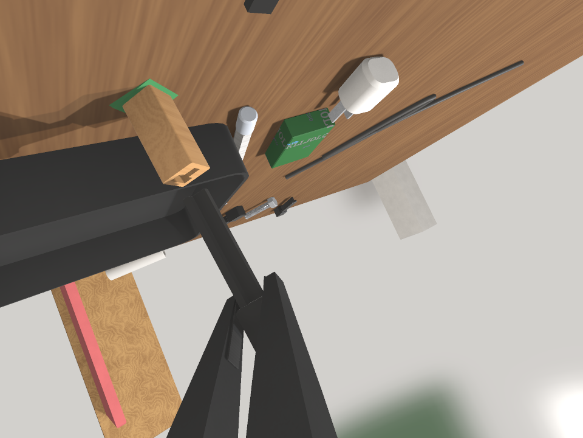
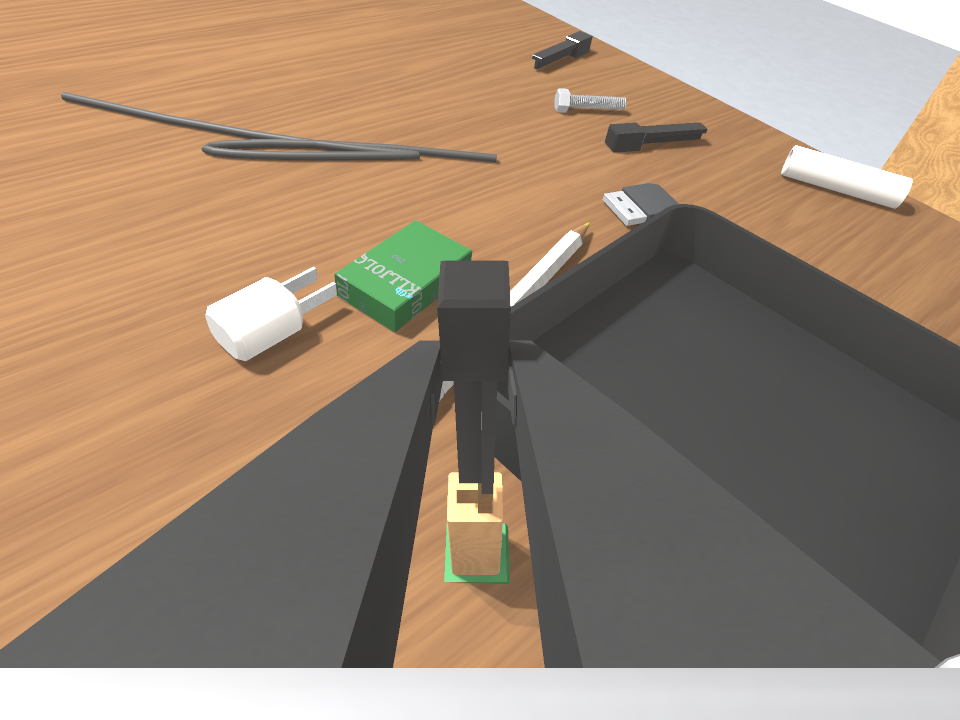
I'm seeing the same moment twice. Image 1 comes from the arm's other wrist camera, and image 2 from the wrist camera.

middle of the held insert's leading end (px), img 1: (196, 193)
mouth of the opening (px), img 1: (187, 175)
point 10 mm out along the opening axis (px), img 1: (199, 197)
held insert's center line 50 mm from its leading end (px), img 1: (259, 309)
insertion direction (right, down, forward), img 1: [-0.49, -0.86, 0.13]
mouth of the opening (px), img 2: (475, 496)
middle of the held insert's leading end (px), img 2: (476, 479)
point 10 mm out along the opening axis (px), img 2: (474, 477)
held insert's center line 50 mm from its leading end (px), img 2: (474, 346)
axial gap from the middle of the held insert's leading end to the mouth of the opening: 8 mm
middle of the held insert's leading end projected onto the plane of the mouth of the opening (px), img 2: (476, 495)
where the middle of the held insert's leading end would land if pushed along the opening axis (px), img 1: (187, 175)
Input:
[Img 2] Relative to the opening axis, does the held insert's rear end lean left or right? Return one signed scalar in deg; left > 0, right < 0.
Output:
0
